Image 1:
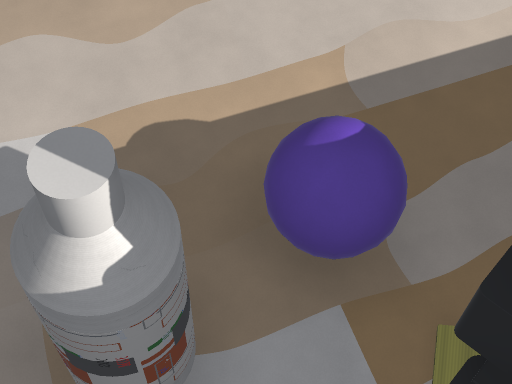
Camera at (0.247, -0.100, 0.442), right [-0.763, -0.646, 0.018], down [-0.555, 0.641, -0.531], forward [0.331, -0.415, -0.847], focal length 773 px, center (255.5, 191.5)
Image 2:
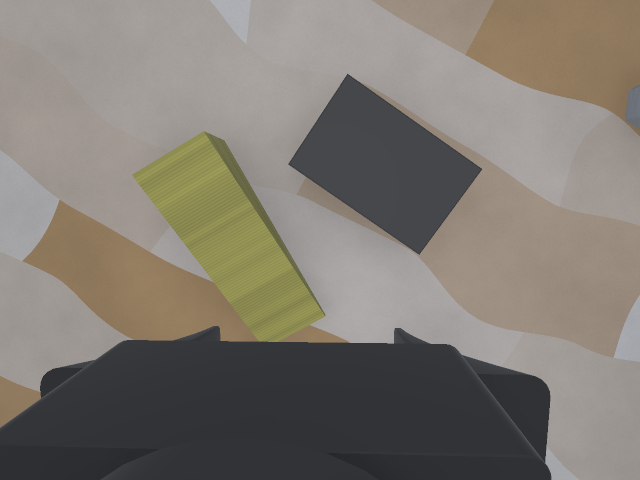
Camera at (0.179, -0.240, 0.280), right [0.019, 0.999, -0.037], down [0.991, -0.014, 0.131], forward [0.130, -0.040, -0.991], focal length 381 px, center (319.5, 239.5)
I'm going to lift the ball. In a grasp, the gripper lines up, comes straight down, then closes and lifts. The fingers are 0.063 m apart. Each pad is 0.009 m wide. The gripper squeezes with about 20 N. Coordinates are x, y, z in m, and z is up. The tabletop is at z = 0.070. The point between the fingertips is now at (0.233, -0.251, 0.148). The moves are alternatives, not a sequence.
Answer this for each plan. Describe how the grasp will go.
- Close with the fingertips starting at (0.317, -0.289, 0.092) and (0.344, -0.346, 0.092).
A finger hits the ball on the way in.
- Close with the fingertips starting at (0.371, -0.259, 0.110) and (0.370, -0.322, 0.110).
A finger hits the ball on the way in.
